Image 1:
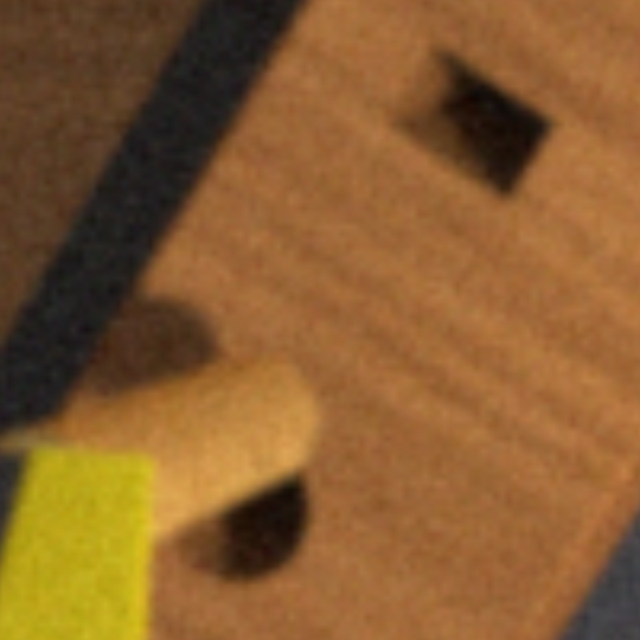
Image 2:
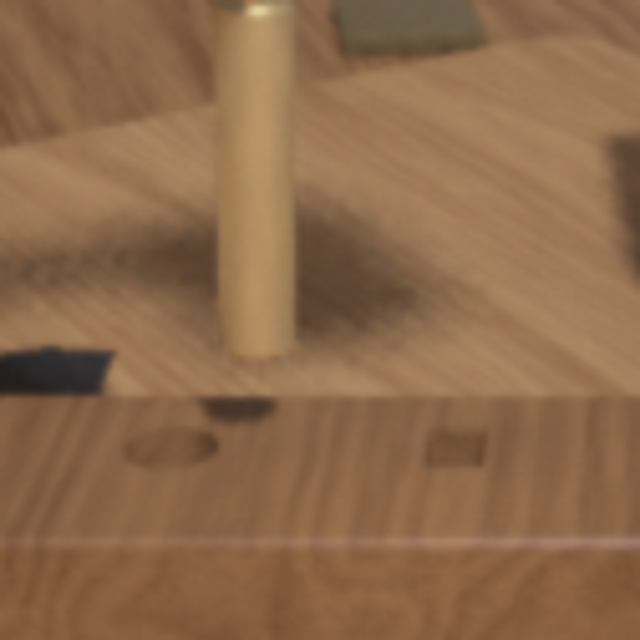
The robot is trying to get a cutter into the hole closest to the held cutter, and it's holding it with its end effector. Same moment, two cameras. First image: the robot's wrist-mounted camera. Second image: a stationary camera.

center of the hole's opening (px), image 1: (237, 507)
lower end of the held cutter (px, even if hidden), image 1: (260, 416)
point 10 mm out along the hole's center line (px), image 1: (184, 544)
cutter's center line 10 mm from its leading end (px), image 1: (206, 439)
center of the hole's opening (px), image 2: (171, 448)
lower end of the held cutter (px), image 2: (257, 349)
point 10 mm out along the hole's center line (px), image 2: (162, 361)
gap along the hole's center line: 11.4 mm
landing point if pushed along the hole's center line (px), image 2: (266, 448)
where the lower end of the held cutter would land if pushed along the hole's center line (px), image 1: (315, 382)
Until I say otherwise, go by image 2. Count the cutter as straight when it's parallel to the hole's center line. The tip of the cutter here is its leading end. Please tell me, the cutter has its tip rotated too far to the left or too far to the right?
Too far to the left.
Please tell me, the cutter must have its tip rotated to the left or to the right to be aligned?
To the right.
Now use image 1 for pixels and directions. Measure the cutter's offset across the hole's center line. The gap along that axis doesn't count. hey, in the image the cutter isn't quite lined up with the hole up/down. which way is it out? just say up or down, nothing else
up
